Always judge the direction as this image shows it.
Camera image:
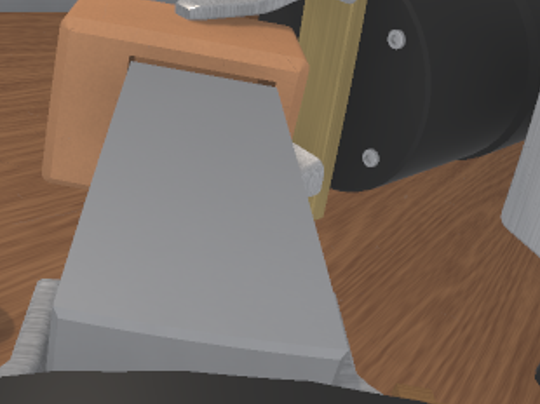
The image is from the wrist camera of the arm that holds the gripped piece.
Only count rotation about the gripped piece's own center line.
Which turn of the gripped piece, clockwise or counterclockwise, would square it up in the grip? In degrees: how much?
counterclockwise, 8.3°
